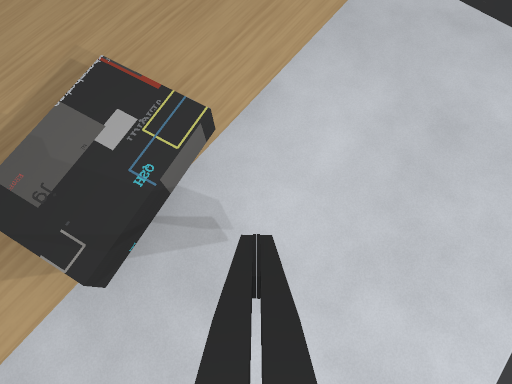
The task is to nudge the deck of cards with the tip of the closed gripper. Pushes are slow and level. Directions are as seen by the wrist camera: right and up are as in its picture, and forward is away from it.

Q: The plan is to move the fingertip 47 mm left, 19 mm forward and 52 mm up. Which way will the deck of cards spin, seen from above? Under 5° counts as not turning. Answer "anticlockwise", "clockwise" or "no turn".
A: anticlockwise
